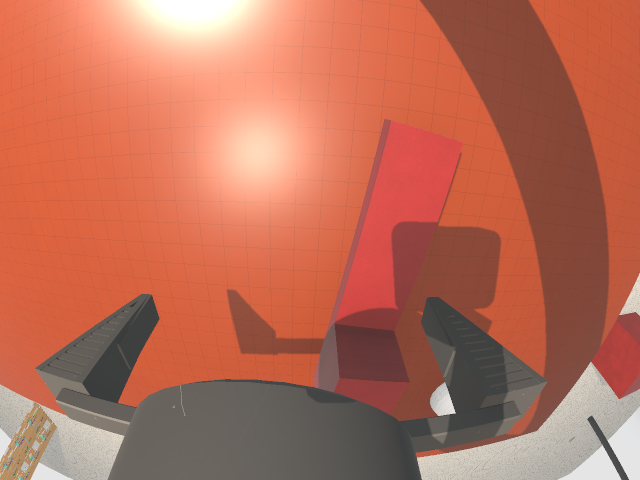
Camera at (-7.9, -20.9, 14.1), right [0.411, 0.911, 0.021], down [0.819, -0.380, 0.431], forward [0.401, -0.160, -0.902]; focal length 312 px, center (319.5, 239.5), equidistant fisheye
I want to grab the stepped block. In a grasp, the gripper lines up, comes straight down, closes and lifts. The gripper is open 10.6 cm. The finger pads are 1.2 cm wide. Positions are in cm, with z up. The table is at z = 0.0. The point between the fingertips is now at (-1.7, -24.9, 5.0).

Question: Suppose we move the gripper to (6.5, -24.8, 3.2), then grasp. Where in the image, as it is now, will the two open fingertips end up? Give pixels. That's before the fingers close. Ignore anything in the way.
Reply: (264, 390) and (443, 383)

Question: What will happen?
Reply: It's held firmly, and lifts cleanly.

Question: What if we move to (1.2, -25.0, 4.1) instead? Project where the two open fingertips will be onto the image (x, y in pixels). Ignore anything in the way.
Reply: (200, 343) and (428, 342)

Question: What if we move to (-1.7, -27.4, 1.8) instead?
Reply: (149, 282) and (354, 287)

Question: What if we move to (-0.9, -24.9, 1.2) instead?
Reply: (195, 273) and (404, 274)

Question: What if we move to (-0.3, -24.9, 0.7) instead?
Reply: (204, 277) and (405, 278)

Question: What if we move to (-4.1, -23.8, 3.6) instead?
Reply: (155, 232) and (423, 232)
